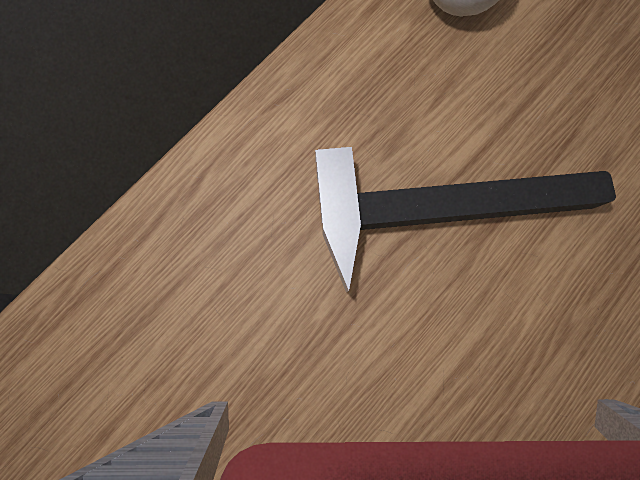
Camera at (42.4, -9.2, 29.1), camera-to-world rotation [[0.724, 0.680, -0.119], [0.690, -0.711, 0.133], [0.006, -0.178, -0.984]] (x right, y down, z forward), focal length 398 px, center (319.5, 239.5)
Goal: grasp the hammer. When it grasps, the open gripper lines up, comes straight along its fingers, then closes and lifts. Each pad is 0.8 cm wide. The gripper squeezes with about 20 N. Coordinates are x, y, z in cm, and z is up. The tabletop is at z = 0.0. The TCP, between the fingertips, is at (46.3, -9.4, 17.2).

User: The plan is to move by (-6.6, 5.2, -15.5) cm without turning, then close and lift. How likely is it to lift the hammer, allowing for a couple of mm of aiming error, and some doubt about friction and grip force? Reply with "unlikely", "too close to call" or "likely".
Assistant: likely
